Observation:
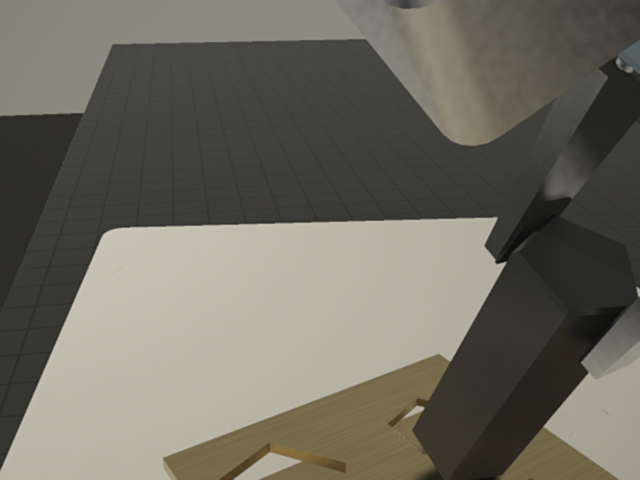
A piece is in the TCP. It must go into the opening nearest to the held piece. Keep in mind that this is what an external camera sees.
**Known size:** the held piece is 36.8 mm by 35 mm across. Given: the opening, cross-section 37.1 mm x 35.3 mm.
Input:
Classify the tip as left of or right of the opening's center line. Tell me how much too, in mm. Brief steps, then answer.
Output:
Tip at (460, 440), opening at (435, 423)
Gap along the axis ≈ 8.1 mm
Pushed straight in, it lands at (458, 457)
Its miss has a component of 26.2 px right
Scale that way ≈ 2.55 px/mm
Offset = 26.2 / 2.55 = 10.3 mm
Answer: 10.3 mm right
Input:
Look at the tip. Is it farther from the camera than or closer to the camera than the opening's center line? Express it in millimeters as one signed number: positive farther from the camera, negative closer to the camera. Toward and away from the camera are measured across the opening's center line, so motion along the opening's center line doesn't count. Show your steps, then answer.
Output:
Tip at (460, 440), opening at (435, 423)
Gap along the axis ≈ 8.1 mm
Pushed straight in, it lands at (458, 457)
Its miss has a component of 30.4 px closer to the camera
Scale that way ≈ 1.6 px/mm
Offset = 30.4 / 1.6 = 19.0 mm
Answer: -19.0
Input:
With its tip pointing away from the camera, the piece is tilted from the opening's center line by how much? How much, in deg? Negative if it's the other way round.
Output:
+23
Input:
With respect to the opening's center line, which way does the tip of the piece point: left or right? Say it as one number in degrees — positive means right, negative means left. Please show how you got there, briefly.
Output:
Tip at (460, 440)
50 mm back along its center line: (505, 374)
If it were straight, that would be at (471, 327)
The difference has a component of 36.1 px right
At about 2.99 px/mm, that's 36.1 / 2.99 = 12.1 mm
Its upper end leans asin(12.1 / 50) = 14° that way, so its tip points left
Answer: -14
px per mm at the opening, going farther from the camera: 1.5
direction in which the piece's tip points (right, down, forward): [-0.16, 0.65, 0.74]
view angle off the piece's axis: 32°
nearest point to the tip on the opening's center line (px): (436, 407)
